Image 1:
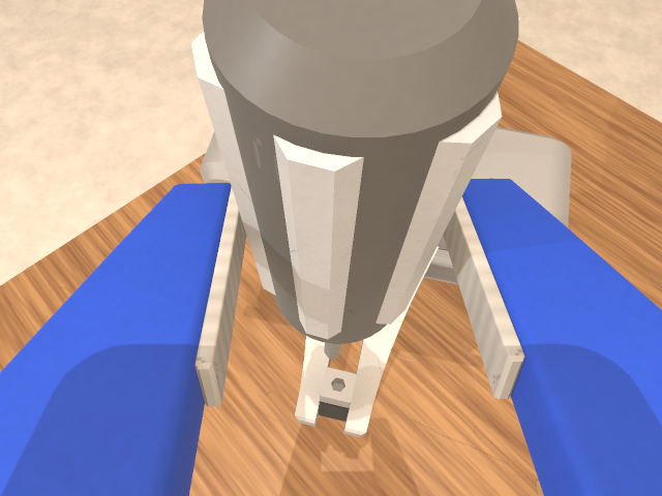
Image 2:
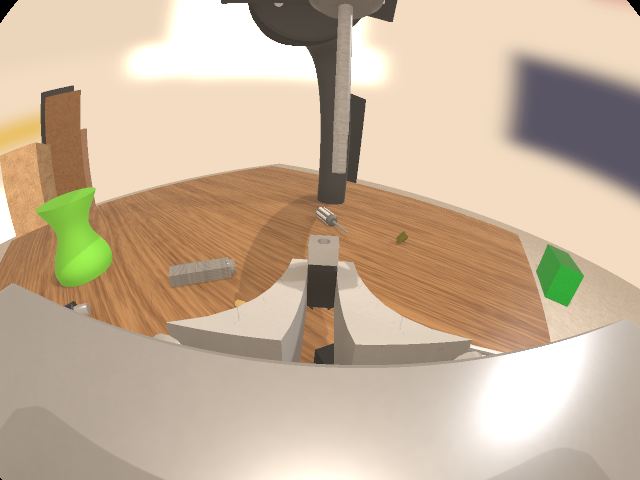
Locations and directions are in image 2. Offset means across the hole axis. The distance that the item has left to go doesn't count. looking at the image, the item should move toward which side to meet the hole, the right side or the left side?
the left side

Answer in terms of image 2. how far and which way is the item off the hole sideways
2.9 mm right

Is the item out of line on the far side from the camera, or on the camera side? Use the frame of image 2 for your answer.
On the camera side, 1.4 mm.

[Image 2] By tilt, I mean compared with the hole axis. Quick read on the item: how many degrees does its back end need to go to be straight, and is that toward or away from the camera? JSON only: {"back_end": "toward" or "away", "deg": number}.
{"back_end": "toward", "deg": 7}
